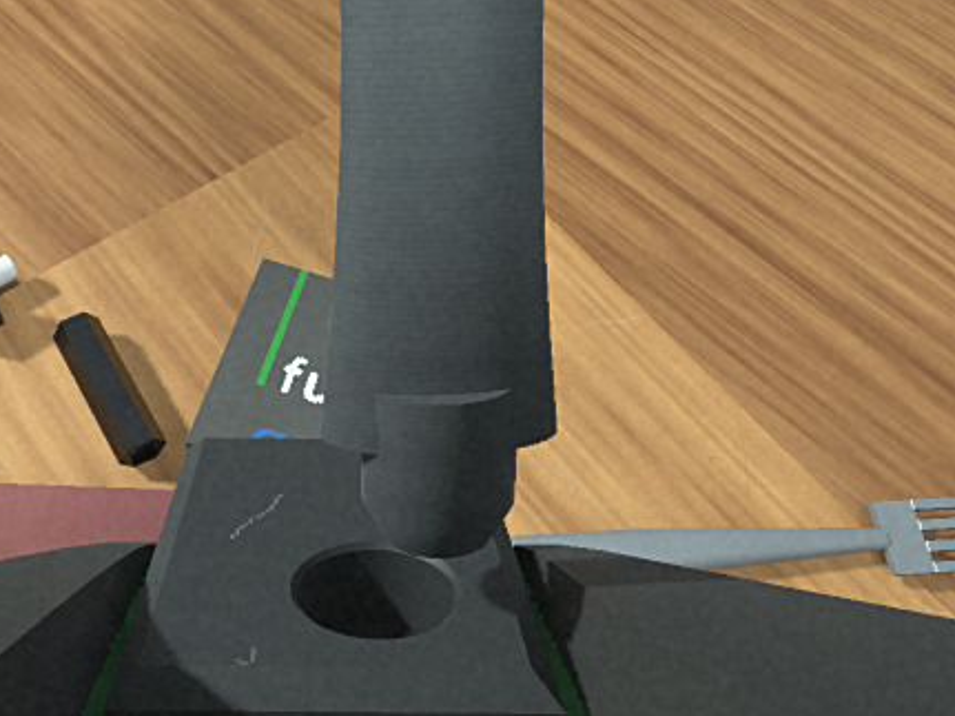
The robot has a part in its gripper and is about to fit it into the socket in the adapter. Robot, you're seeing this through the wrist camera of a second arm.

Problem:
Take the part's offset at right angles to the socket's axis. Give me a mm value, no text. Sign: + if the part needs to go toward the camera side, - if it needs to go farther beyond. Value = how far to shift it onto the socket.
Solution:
-1.3
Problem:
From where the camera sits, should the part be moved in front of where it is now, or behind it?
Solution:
behind
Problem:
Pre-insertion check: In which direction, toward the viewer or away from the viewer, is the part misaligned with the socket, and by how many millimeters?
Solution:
Toward the viewer, 1.3 mm
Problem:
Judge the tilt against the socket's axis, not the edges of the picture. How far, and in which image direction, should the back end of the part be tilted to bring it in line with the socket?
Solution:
2.1° to the right
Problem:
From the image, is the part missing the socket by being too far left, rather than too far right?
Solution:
No
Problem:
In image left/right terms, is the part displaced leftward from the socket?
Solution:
No
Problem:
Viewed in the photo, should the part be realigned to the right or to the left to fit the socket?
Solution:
Left
